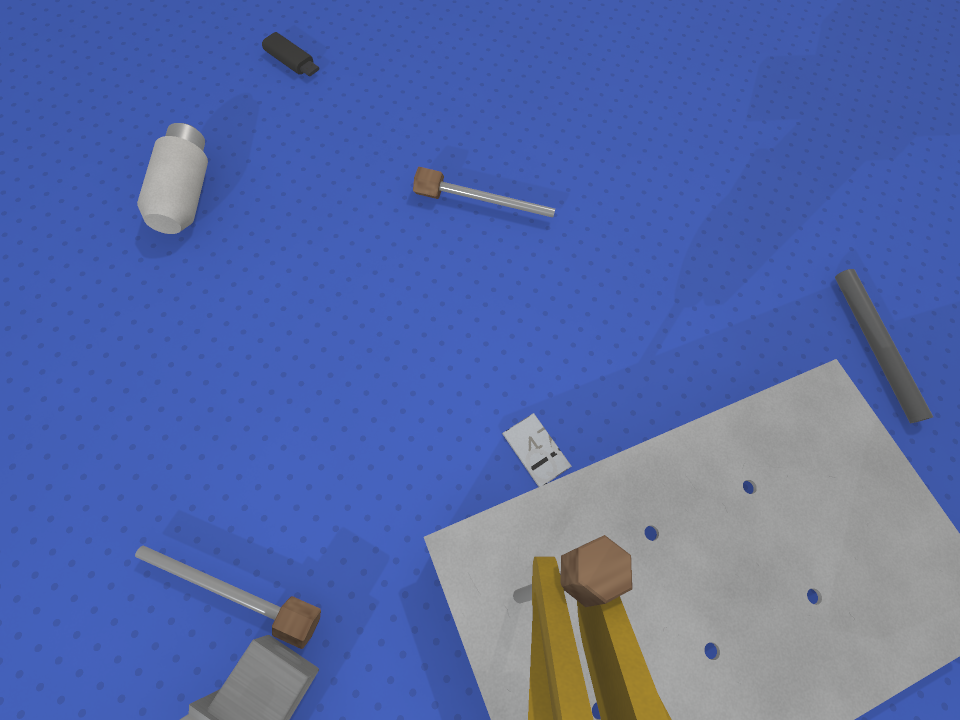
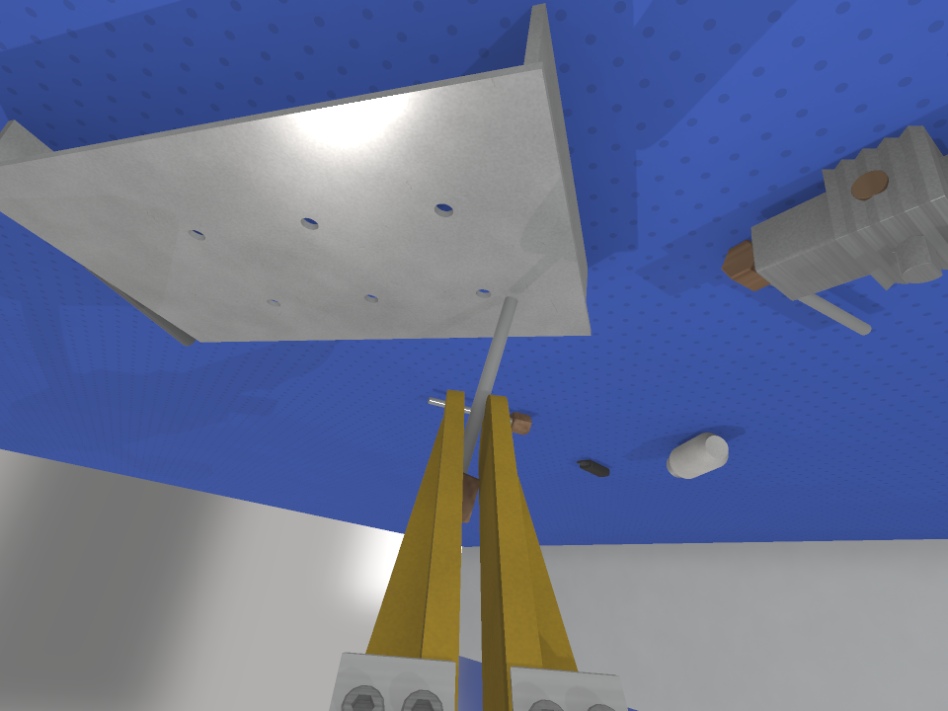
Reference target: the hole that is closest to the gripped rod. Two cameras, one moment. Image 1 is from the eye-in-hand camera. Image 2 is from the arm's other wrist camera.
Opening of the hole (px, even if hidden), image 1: (544, 583)
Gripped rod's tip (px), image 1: (519, 596)
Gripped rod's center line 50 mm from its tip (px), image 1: (571, 579)
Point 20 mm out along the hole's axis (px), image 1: (556, 584)
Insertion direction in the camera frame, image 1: [-0.06, 0.37, 0.93]
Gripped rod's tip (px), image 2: (511, 299)
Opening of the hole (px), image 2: (483, 293)
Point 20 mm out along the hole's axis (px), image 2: (475, 346)
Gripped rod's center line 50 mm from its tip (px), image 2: (467, 444)
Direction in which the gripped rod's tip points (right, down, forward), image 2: [0.29, -0.90, 0.32]
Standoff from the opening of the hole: 2.9 mm
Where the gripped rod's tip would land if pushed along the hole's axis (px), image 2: (512, 292)
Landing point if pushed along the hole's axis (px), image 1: (518, 595)

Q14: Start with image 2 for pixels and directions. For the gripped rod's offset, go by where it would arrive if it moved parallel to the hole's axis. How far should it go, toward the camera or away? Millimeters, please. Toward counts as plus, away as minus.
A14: -3.1 mm

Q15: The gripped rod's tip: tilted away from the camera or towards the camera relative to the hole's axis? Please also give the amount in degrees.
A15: Towards, 6°

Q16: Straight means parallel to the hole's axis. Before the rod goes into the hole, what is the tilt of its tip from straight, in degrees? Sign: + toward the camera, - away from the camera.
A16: +6°

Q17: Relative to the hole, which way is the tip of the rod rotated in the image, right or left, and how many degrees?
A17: Right, 9 degrees
